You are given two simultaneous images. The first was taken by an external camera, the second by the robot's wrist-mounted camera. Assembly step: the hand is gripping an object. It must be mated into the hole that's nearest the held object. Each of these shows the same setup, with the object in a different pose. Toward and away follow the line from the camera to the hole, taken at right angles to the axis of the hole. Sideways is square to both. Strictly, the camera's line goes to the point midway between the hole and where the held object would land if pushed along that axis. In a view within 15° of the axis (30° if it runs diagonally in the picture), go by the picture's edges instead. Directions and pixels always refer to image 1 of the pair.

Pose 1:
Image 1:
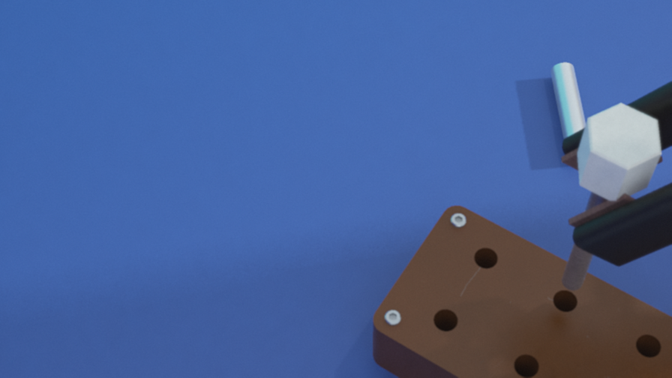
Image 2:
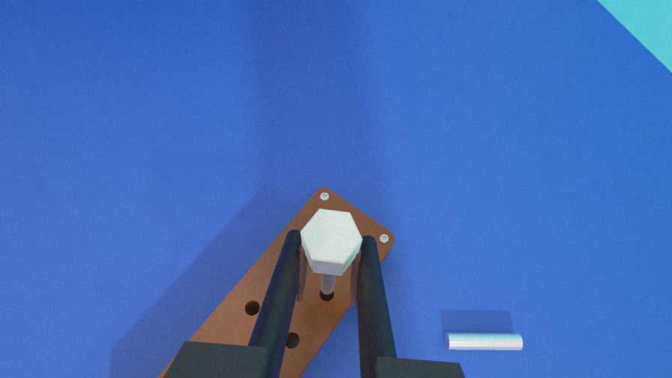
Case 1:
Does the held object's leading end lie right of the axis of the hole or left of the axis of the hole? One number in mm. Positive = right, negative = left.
0.0

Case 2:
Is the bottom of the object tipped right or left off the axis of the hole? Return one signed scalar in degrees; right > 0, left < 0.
0

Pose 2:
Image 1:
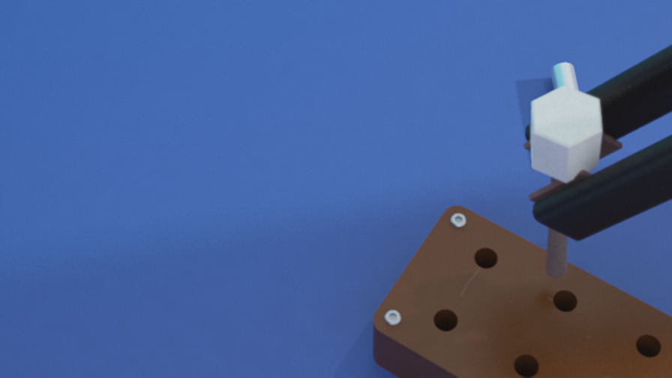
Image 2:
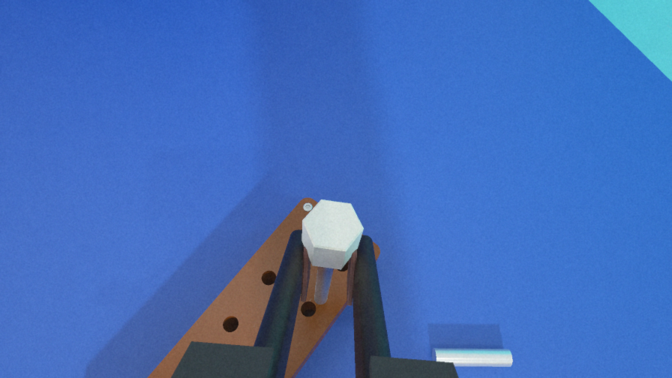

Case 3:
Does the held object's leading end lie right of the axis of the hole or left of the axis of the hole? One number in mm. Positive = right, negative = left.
-5.4

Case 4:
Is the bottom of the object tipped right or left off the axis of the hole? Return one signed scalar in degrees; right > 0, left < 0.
7

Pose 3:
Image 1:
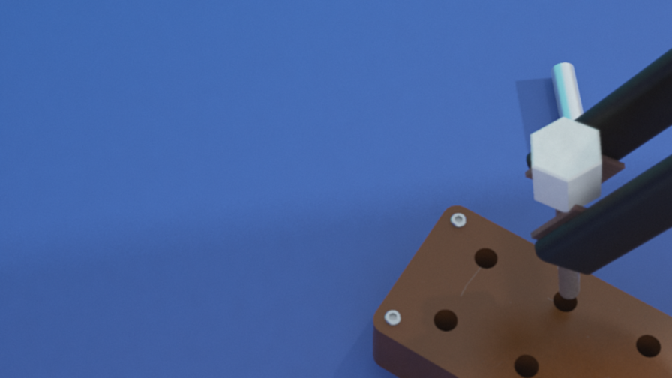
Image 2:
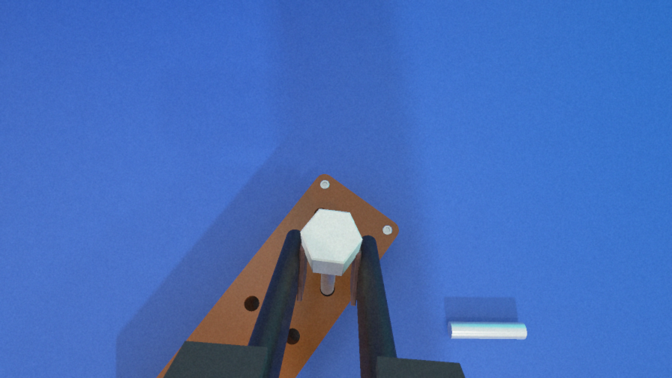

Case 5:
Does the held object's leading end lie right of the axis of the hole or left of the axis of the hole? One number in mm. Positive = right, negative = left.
0.0

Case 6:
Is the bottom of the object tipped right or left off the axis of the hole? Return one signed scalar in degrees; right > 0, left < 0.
9

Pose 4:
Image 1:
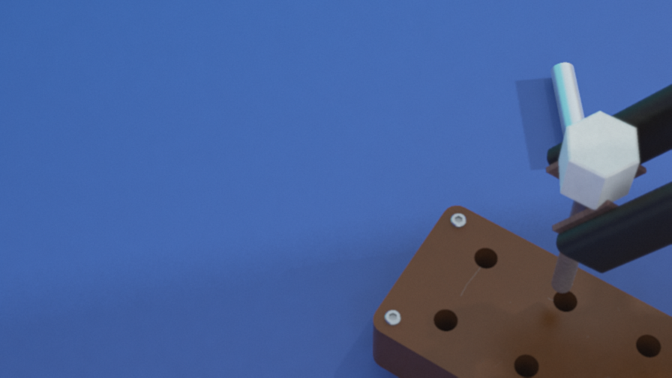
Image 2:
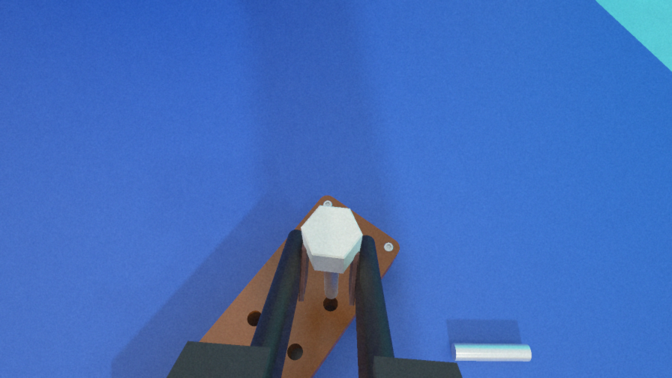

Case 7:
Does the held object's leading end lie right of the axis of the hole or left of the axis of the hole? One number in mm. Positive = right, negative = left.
-2.6

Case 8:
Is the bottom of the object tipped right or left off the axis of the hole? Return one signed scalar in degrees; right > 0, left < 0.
1

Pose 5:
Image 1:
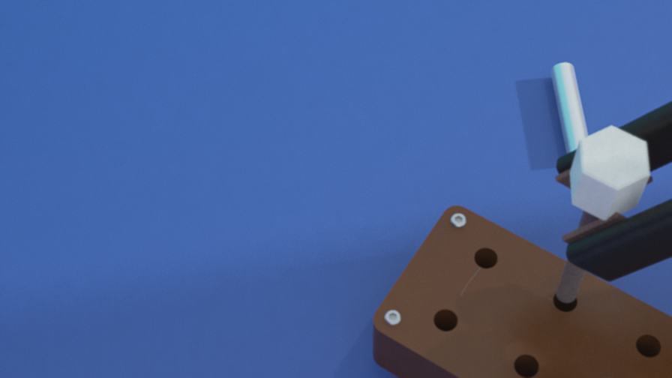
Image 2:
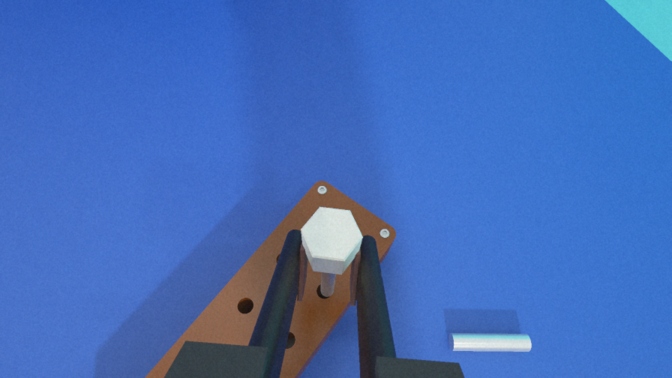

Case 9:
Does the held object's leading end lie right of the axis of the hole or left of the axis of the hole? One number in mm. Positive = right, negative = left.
-0.4

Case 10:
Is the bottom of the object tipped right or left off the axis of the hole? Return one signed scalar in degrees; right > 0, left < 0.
0

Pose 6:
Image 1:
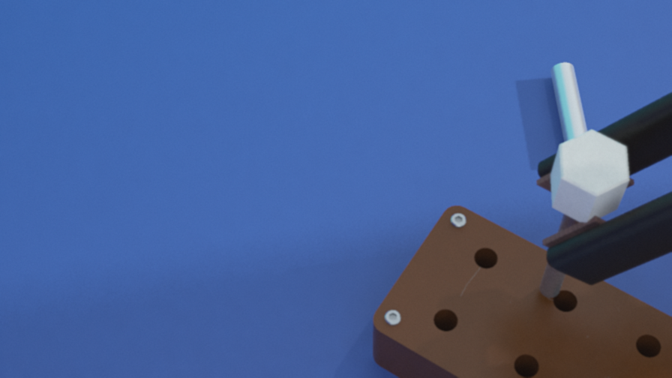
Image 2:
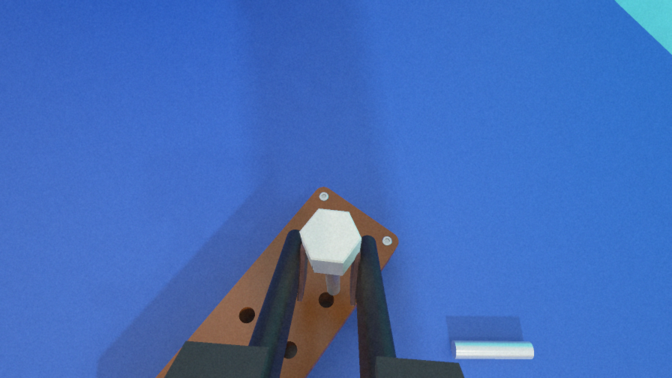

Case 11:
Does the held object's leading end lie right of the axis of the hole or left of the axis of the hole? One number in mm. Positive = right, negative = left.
-5.4

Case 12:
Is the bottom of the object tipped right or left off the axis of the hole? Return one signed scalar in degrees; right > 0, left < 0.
-1
